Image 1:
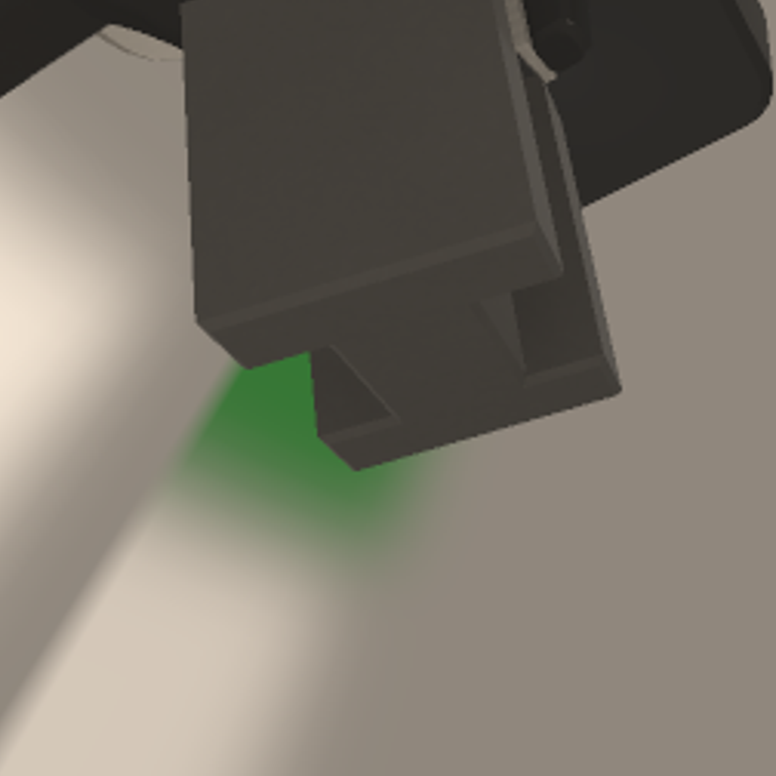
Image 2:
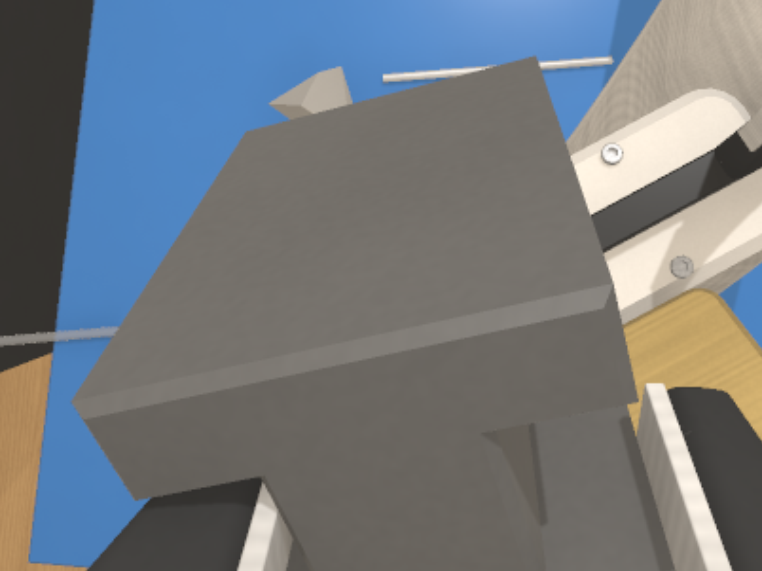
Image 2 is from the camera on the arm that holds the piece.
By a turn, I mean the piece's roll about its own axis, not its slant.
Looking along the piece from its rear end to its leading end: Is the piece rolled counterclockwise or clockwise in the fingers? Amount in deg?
counterclockwise, 16°
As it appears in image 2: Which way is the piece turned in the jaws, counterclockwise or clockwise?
counterclockwise
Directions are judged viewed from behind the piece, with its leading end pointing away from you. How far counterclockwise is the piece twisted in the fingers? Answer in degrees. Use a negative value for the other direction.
+16
